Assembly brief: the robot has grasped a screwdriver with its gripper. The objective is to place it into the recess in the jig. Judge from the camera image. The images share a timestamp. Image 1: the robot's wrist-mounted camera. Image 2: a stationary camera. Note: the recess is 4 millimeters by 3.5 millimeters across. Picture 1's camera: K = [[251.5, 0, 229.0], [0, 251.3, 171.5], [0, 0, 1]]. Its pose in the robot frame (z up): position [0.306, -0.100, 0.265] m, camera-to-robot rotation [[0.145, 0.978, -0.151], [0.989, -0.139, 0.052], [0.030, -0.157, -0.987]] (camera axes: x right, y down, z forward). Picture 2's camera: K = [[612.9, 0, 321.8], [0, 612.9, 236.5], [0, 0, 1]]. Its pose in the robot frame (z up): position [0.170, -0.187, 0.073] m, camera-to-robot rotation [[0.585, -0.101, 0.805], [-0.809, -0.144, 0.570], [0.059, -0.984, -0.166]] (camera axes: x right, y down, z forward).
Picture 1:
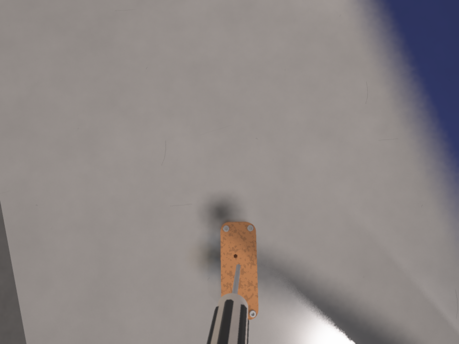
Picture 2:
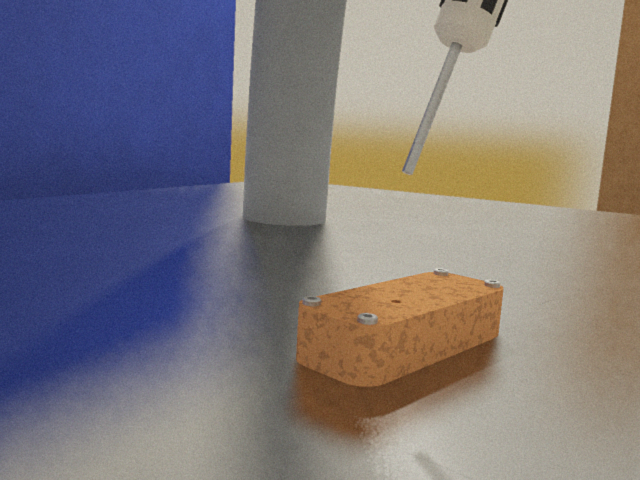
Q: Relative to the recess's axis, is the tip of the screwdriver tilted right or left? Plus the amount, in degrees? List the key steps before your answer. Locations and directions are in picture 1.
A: Tip at (238, 265)
50 mm back along its center line: (232, 310)
If it were straight, that would be at (244, 284)
The difference has a component of 11.6 px left
At about 1.73 px/mm, that's 11.6 / 1.73 = 6.7 mm
Its back end leans asin(6.7 / 50) = 8° that way, so its tip points right
So: 8° right

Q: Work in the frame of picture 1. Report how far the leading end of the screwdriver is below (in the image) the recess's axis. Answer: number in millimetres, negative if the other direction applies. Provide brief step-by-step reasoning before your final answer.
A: Tip at (238, 265), recess at (235, 256)
Gap along the axis ≈ 42.9 mm
Pushed straight in, it lands at (235, 256)
Its miss has a component of 0.2 px toward the bottom of the picture
Scale that way ≈ 1.1 px/mm
Offset = 0.2 / 1.1 = 0.2 mm
So: 0.2

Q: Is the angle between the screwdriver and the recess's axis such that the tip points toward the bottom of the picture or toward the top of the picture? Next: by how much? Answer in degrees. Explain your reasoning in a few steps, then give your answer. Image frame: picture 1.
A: Tip at (238, 265)
50 mm back along its center line: (232, 310)
If it were straight, that would be at (244, 284)
The difference has a component of 27.6 px toward the bottom of the picture
At about 1.84 px/mm, that's 27.6 / 1.84 = 15.0 mm
Its back end leans asin(15.0 / 50) = 17° that way, so its tip points toward the top of the picture
So: 17° up

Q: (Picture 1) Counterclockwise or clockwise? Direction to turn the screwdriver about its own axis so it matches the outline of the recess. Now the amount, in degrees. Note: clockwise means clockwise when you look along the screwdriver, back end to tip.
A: Unclear from this view: somewhere between 11° clockwise and 24° counterclockwise. A closer look or another angle would help.
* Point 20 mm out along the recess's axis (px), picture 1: (236, 260)
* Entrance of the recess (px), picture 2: (396, 301)
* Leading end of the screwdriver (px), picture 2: (406, 173)
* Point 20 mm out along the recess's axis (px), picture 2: (400, 243)
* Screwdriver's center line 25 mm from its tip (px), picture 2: (435, 101)
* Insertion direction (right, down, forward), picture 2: [-0.06, 0.98, 0.17]
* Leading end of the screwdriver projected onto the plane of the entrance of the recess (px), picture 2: (396, 301)
